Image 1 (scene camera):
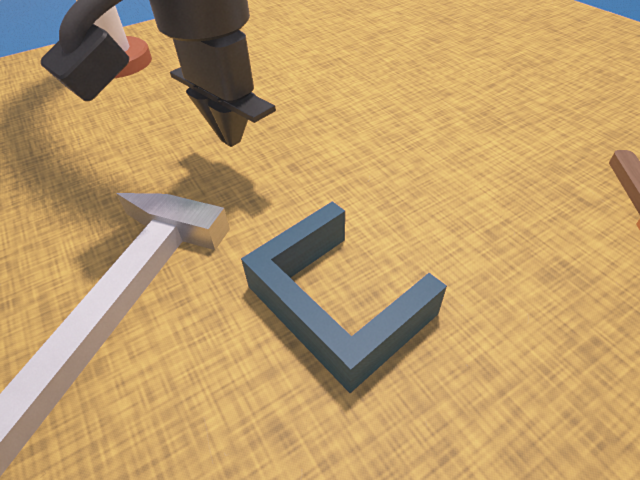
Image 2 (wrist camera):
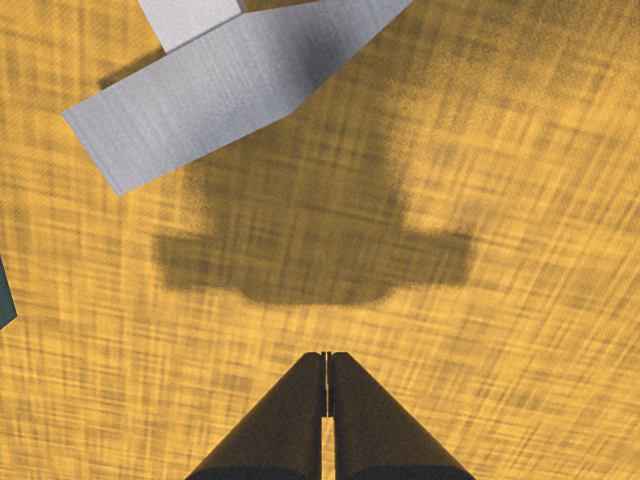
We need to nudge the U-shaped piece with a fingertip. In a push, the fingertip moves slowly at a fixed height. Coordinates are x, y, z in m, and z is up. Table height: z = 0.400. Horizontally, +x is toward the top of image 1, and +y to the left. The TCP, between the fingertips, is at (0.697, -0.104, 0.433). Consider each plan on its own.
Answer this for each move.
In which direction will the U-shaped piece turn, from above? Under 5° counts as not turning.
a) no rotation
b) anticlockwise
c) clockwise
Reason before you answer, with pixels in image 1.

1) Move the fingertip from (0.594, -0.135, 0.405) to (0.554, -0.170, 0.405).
Center of mass: (328, 295)
Path: (257, 240) to (297, 277)
Looking along the push, its line passes 0.001 m right of the center of mass.
That leaves almost no lever to turn it.
Answer: a

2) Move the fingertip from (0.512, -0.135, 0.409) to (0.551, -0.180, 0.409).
Center of mass: (328, 295)
Path: (244, 324) to (309, 278)
Looking along the push, its line passes 0.025 m left of the center of mass.
Pushing on the left turns it clockwise.
Answer: c
